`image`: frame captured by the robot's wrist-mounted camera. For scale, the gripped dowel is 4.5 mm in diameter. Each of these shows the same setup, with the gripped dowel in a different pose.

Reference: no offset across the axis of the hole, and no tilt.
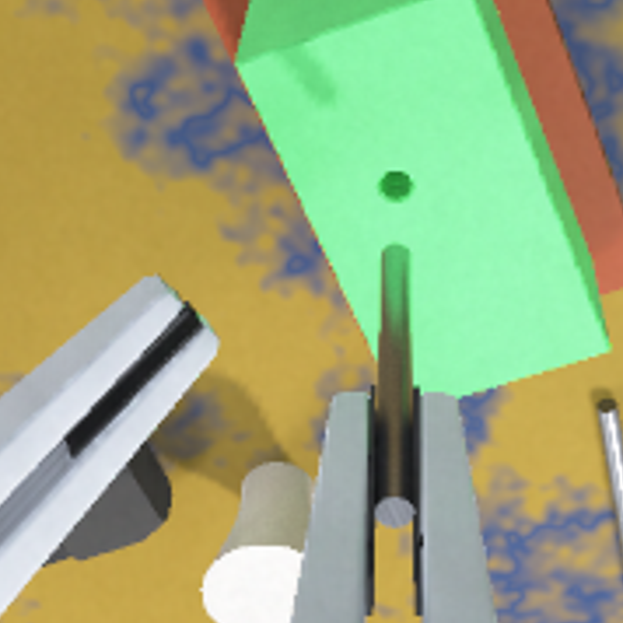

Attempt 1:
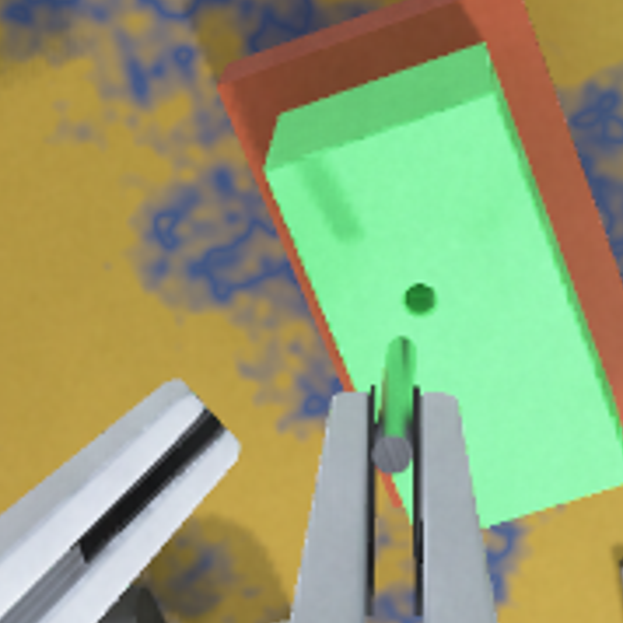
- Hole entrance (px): [420, 299]
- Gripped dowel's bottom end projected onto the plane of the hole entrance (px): [402, 306]

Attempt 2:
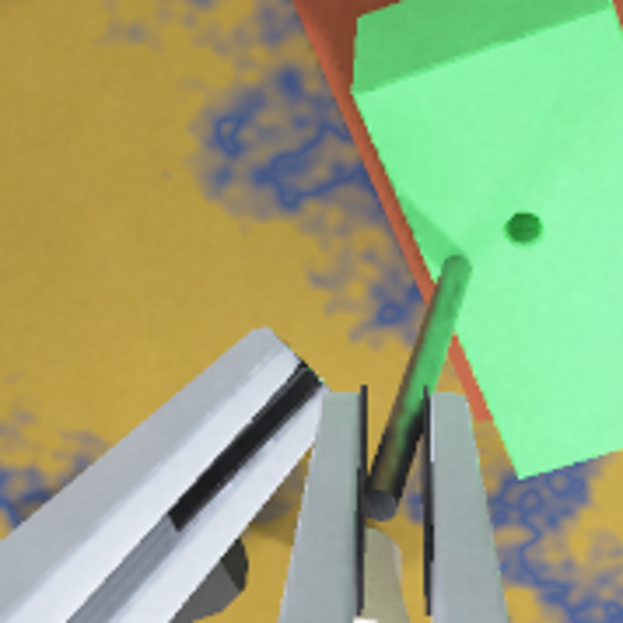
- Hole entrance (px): [524, 229]
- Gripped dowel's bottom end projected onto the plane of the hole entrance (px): [457, 265]

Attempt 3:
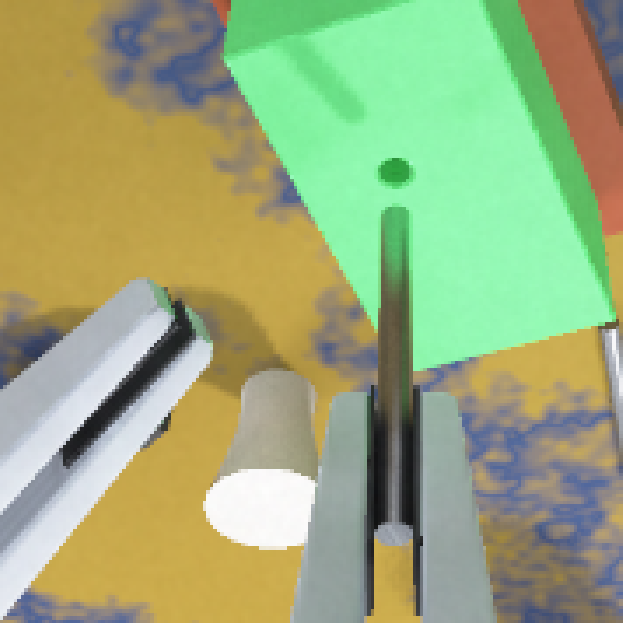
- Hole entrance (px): [395, 173]
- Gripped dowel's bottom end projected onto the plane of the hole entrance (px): [396, 161]
